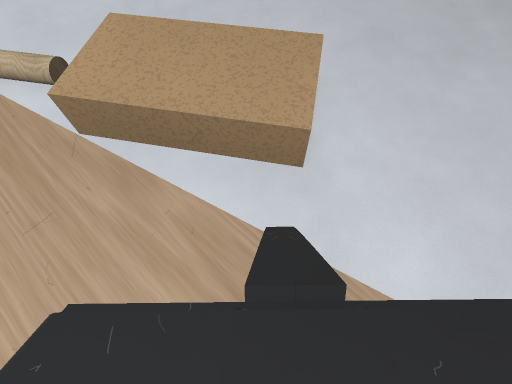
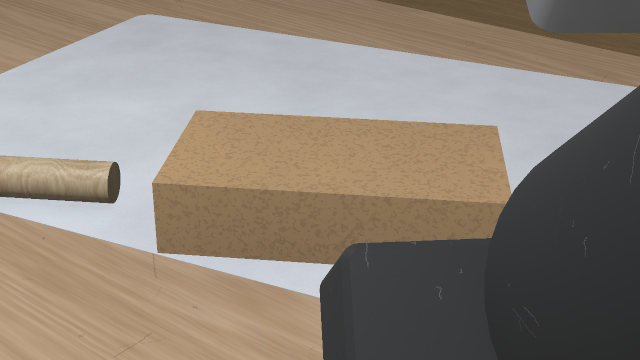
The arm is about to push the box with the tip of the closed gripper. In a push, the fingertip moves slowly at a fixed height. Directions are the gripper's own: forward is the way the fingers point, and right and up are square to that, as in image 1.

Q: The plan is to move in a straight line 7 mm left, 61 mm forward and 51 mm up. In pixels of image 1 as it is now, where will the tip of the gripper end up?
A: [261, 112]

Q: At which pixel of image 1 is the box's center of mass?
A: [199, 84]

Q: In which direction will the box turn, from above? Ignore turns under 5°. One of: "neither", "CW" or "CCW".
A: CCW

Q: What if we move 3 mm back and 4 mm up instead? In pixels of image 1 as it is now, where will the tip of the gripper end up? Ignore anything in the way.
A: [281, 231]

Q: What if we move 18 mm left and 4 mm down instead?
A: [241, 243]
